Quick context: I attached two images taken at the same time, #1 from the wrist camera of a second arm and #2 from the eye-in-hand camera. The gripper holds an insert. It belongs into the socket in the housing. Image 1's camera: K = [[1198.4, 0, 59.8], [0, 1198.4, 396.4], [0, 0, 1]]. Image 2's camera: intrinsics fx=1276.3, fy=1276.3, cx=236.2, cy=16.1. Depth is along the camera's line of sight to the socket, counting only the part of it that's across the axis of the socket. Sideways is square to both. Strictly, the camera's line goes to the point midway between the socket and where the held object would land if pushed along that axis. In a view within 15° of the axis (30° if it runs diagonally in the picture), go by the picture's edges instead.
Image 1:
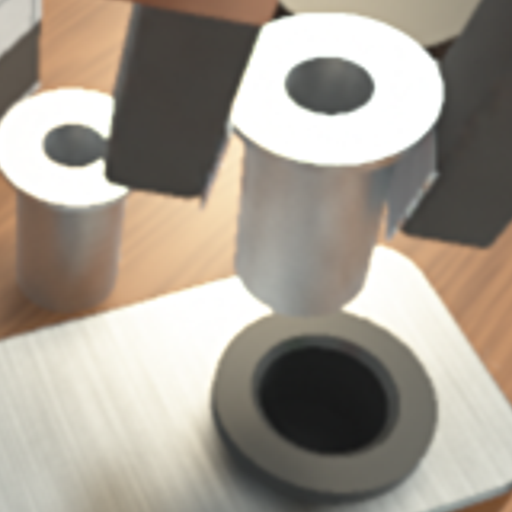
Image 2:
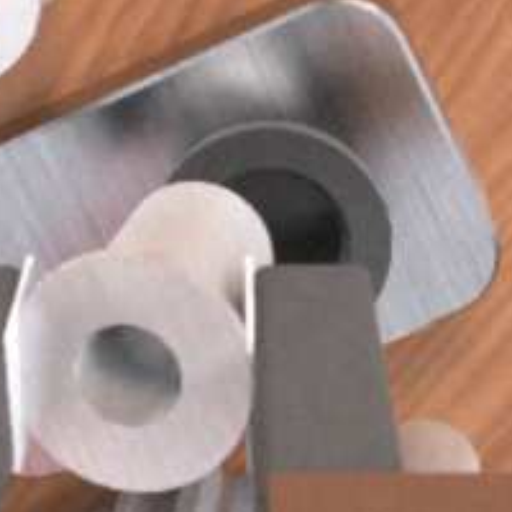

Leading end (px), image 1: (301, 264)
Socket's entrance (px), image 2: (270, 244)
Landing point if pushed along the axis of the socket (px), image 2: (215, 196)
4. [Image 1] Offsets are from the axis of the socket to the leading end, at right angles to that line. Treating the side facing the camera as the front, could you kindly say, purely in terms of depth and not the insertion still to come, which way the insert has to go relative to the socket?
Toward the front
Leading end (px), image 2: (197, 254)
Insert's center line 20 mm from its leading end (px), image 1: (316, 165)
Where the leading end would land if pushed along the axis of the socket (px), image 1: (274, 352)
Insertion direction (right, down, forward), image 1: [-0.03, 0.56, 0.83]
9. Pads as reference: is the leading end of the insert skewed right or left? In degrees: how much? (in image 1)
11° right
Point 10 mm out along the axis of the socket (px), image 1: (340, 356)
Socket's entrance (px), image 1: (325, 393)
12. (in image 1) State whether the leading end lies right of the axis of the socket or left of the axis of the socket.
Left
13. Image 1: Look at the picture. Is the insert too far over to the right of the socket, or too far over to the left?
left
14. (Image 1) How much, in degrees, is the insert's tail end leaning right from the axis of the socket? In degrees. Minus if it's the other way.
-5
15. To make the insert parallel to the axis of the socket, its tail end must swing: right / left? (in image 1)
Right
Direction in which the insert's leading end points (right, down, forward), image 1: [0.06, 0.56, 0.82]
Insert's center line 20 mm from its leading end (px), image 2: (159, 320)
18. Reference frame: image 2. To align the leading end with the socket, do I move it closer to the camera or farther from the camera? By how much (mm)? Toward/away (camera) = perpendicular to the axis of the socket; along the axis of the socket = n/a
5 mm farther
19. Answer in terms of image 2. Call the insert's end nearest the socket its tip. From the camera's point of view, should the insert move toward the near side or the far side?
Toward the far side.
